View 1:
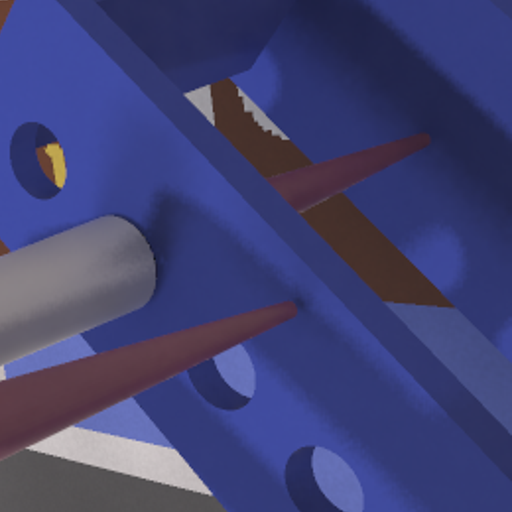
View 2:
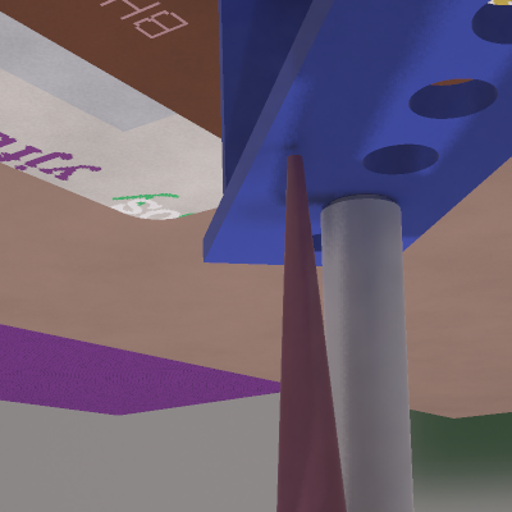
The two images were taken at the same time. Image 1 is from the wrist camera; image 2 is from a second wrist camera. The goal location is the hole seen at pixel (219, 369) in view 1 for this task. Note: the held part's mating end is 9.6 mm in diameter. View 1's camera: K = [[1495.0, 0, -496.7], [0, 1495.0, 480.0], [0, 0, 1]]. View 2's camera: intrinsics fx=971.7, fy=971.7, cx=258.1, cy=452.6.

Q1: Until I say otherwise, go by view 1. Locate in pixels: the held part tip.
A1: (290, 309)

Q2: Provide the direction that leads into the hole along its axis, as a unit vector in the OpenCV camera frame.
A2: [0.89, -0.36, 0.28]

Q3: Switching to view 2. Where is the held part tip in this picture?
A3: (294, 157)

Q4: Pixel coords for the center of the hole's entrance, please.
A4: (400, 159)

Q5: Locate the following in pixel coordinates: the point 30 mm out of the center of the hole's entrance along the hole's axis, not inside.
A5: (410, 383)

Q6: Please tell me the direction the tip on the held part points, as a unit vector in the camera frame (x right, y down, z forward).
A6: [-0.04, -1.00, 0.04]

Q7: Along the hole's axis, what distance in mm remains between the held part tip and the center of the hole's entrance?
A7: 1.4 mm

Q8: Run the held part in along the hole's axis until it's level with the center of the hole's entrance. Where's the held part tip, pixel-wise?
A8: (294, 146)

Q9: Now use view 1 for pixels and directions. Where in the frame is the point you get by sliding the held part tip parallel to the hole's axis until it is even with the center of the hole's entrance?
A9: (300, 305)

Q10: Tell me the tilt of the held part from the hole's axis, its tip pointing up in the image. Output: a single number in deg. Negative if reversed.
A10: -2

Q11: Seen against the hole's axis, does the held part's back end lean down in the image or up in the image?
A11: up

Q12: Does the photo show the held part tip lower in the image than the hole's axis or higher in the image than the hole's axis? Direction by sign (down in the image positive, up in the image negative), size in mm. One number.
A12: -3.0

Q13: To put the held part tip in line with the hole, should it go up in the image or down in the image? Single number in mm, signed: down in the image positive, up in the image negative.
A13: 3.0

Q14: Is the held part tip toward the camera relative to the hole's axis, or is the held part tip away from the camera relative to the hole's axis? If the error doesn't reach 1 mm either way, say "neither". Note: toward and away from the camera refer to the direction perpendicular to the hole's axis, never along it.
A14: toward

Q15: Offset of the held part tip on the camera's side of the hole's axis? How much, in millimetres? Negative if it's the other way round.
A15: 14.9

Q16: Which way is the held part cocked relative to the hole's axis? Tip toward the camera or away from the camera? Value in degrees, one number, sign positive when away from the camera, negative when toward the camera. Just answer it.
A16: -3

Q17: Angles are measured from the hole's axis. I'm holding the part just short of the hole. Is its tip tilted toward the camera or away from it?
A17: Toward the camera.

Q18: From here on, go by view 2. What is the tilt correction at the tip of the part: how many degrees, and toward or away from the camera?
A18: 3° away from the camera

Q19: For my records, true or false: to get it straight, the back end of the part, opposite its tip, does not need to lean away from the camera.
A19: True
